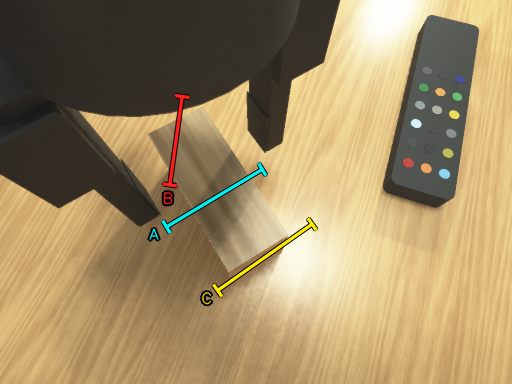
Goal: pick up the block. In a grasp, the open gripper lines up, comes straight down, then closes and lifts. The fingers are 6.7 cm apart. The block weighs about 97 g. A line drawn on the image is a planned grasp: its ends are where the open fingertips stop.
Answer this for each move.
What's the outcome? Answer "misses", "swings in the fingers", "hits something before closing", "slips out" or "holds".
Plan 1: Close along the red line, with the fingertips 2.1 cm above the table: hits something before closing
